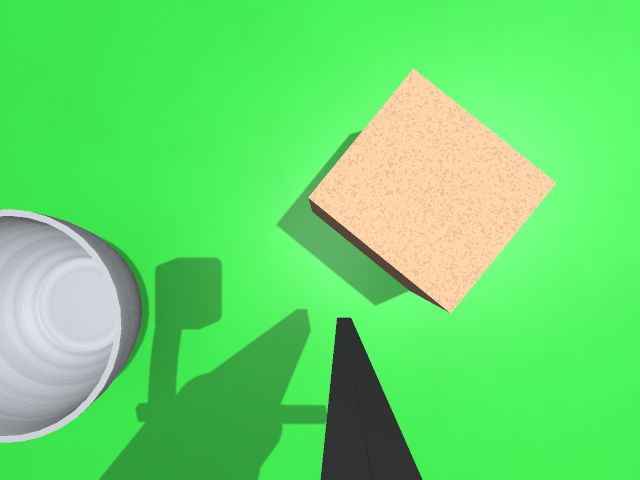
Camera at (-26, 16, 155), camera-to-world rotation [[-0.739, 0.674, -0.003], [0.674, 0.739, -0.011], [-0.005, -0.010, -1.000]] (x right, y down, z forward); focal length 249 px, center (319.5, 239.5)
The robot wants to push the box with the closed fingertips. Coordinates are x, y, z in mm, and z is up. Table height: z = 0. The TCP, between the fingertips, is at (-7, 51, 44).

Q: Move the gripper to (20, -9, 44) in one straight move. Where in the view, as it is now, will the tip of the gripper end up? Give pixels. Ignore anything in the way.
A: (209, 270)

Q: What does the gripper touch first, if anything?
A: Nothing

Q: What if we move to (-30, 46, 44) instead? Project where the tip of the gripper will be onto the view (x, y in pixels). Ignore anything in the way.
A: (372, 285)
